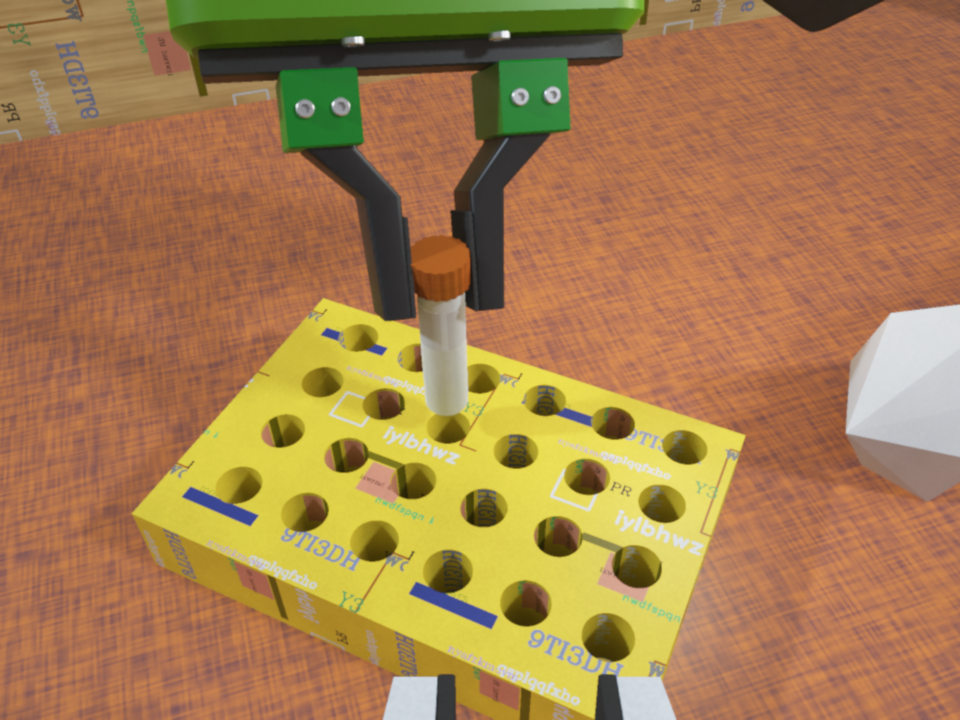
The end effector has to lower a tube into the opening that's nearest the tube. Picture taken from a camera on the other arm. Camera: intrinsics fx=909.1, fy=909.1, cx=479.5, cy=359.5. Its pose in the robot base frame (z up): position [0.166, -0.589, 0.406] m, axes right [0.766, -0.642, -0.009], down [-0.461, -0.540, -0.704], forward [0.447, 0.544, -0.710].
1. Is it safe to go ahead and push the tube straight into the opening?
Yes. It's lined up and straight, so push it straight in.
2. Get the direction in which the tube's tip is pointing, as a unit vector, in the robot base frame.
[0.00, 0.00, -1.00]
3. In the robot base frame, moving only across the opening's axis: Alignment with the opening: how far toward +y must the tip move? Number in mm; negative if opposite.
0.0
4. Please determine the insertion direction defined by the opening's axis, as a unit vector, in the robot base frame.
[0.00, 0.00, -1.00]
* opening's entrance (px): [448, 426]
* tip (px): [446, 401]
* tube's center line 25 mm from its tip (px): [443, 338]
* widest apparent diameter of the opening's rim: 44 px
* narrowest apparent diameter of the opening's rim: 33 px
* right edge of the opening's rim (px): [470, 425]
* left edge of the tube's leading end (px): [427, 402]
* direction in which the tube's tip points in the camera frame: [0.01, 0.70, 0.71]
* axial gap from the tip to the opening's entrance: 11.1 mm
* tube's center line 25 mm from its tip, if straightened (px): [443, 338]
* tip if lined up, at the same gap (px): [446, 401]
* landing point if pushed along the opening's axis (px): [448, 426]
